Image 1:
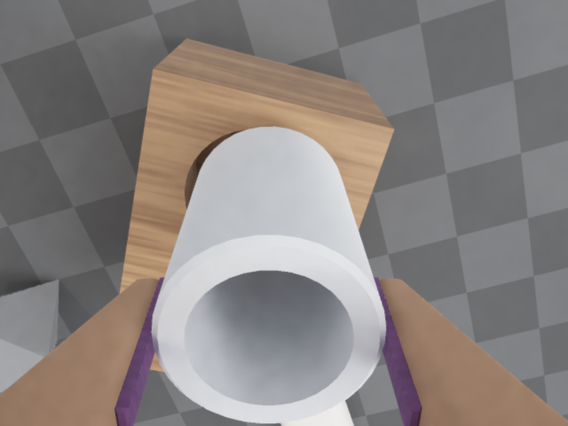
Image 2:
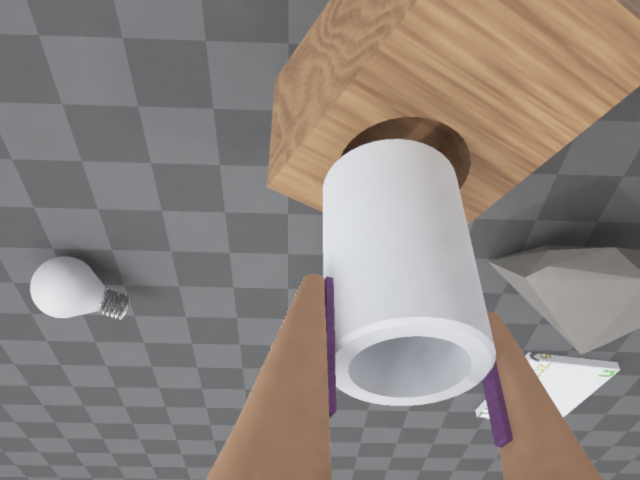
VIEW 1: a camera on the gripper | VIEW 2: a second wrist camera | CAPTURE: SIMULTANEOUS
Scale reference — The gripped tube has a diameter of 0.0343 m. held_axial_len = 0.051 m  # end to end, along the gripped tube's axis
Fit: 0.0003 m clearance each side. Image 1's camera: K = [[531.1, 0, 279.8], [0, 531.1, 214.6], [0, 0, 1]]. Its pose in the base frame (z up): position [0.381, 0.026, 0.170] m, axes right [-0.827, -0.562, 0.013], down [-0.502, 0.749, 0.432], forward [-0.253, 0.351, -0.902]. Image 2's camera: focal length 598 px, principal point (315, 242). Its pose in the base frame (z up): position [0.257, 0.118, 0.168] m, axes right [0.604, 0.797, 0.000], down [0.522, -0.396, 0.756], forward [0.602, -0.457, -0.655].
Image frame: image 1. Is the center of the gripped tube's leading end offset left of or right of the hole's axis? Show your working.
Leading end at (269, 198), hole at (255, 198)
Gap along the axis ≈ 6.4 mm
Pushed straight in, it lands at (269, 187)
Its miss has a component of 13.4 px right
Scale that way ≈ 4.11 px/mm
Offset = 13.4 / 4.11 = 3.3 mm
So: Right
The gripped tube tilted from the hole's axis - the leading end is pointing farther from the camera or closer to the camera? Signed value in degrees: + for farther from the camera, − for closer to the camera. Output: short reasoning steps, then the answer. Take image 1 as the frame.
If it were straight, the gripped tube would be seen about 24° from end-on
It's seen about 24° from end-on
Its tail end leans 24 - 24 = 0°
So: 0
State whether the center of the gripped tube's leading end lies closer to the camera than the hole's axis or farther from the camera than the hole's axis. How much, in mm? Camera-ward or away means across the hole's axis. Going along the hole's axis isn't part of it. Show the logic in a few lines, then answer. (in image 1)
Image 1: leading end at (269, 198), hole at (255, 198)
Image 2: leading end at (389, 191), hole at (403, 170)
Let g be the gap along the axis, d the offset away from image 1's camera, and s the offset to the right in image 1
s ≈ 3.3 mm
In image 1 it looks -0.1 mm out along the axis: 0.4 g + 0.91 d - 0.03 s = -0.1
In image 2 it looks 4.7 mm out along the axis: 0.68 g - 0.61 d - 0.41 s = 4.7
Solving: g = 6.4 mm, d = -2.8 mm
So: 2.8 mm closer
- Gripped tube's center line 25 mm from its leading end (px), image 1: (269, 252)
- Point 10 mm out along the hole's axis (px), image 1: (254, 215)
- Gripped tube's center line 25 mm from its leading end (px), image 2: (397, 267)
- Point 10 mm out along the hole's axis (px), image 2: (407, 197)
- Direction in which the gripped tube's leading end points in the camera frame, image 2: [0.00, -0.75, 0.66]
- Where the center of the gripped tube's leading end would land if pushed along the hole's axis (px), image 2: (387, 174)
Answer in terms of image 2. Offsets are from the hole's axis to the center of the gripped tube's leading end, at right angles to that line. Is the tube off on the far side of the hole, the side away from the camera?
Yes
